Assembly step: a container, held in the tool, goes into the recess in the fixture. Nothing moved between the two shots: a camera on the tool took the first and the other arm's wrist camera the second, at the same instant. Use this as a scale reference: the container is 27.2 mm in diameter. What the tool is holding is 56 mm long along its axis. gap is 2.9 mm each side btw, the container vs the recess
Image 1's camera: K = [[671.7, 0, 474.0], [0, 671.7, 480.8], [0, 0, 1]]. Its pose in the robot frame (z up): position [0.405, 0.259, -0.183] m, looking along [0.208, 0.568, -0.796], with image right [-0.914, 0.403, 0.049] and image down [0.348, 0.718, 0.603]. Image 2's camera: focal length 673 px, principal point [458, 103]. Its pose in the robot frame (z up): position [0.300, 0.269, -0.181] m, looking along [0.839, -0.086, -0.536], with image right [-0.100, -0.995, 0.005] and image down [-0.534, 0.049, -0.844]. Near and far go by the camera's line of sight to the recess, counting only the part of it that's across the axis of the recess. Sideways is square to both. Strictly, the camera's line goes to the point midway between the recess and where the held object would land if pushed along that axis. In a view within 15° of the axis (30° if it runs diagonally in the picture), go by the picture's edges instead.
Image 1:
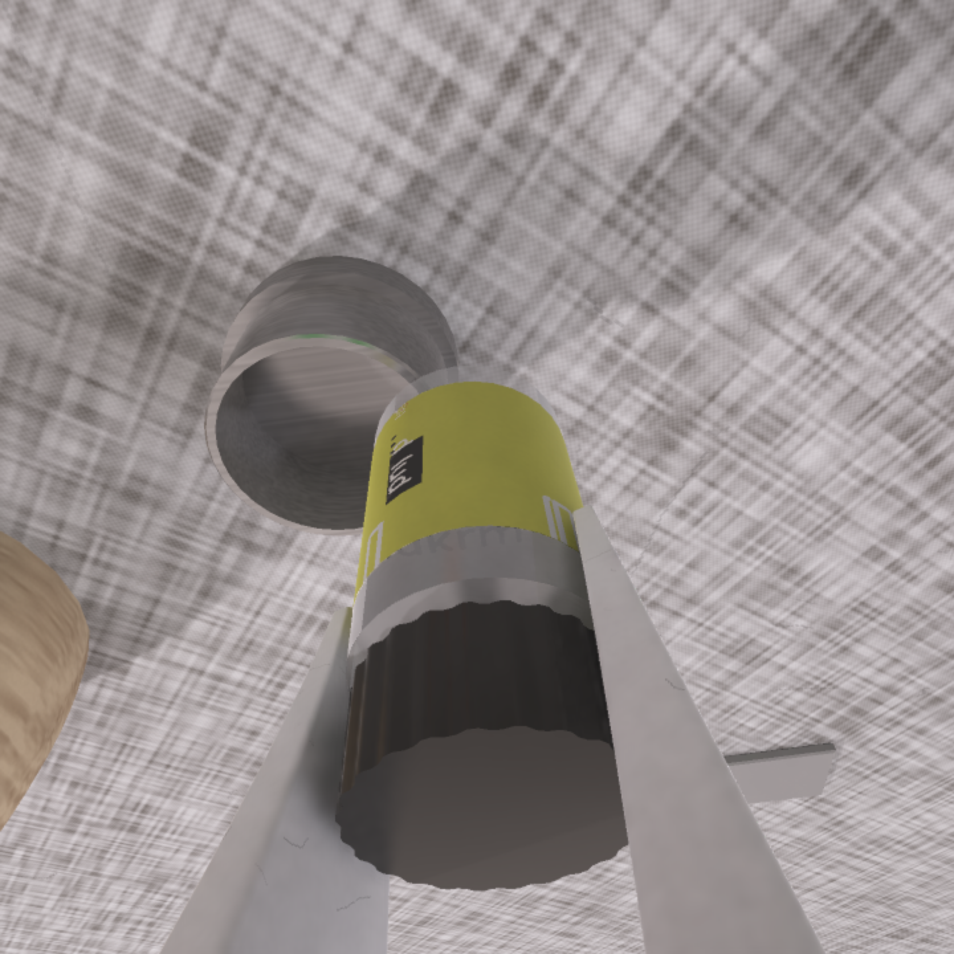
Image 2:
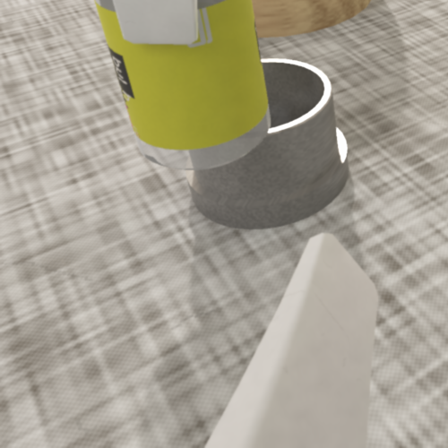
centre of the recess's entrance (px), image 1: [329, 447]
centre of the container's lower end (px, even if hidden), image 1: [468, 442]
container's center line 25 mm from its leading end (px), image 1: [476, 557]
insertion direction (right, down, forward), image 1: [-0.05, -0.60, 0.80]
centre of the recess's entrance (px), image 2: [256, 94]
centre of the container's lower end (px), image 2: [207, 137]
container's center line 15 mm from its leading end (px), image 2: [194, 77]
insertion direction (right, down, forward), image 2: [0.00, 0.84, 0.54]
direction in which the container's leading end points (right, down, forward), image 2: [-0.02, 0.84, 0.54]
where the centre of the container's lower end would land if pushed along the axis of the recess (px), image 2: [208, 142]
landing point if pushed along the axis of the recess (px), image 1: [467, 437]
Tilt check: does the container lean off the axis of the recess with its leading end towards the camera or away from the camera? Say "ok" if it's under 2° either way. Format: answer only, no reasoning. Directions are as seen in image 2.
ok
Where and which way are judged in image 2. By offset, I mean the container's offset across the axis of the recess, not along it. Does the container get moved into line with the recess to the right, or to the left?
right
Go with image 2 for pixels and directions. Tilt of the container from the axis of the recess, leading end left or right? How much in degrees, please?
1° left
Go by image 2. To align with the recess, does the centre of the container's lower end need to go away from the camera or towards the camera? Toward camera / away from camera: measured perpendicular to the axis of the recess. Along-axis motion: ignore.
away
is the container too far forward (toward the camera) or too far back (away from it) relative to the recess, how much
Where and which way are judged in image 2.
too far forward, 16.7 mm
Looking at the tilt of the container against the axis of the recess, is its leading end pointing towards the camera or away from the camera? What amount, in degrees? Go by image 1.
1° away
